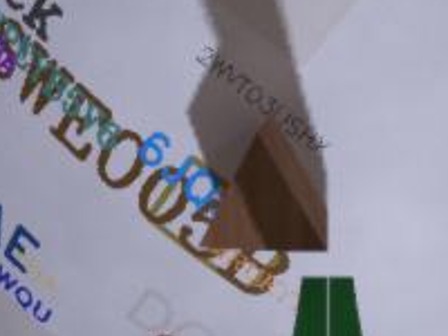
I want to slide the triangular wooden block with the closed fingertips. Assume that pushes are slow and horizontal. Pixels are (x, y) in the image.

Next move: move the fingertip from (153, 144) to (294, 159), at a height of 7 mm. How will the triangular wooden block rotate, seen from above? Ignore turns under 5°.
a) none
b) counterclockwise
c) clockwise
c
